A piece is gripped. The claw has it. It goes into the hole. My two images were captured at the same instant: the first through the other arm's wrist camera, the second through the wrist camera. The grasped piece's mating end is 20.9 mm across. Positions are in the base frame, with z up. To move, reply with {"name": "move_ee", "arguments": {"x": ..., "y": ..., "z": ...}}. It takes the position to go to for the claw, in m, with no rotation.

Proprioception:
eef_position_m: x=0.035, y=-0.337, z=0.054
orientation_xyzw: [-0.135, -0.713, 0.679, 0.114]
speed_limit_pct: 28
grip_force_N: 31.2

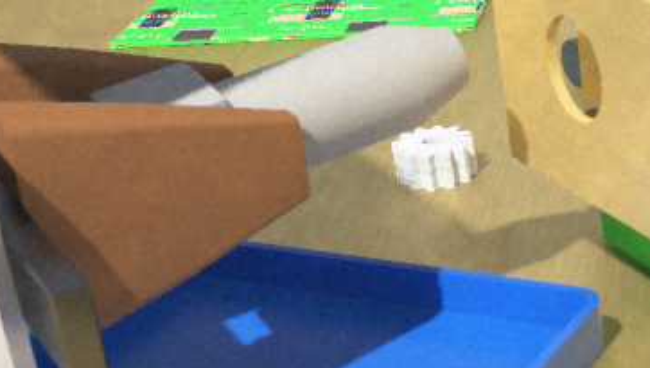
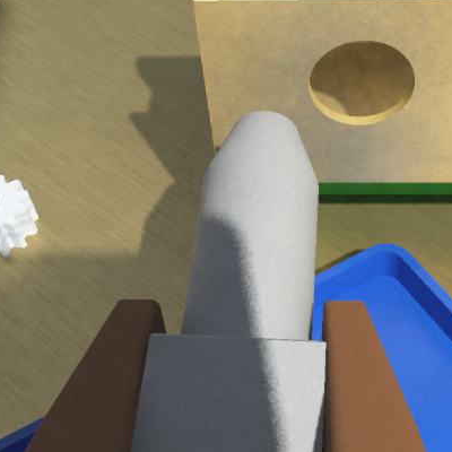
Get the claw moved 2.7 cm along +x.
{"name": "move_ee", "arguments": {"x": 0.062, "y": -0.337, "z": 0.054}}
